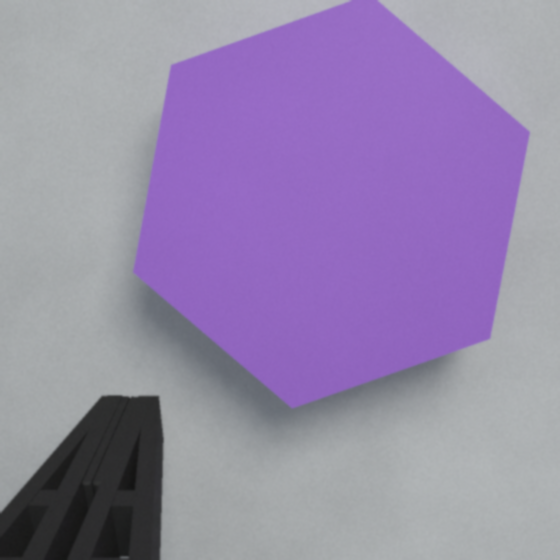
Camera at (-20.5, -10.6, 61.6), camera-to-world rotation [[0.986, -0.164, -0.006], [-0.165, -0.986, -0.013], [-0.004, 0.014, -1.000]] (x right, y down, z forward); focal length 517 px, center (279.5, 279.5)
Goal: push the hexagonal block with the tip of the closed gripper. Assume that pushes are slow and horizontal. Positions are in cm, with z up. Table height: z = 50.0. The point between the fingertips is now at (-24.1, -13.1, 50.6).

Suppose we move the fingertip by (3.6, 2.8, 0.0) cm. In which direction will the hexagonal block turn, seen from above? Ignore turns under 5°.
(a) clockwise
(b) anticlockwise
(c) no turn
c

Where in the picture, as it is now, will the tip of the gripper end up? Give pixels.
(278, 262)
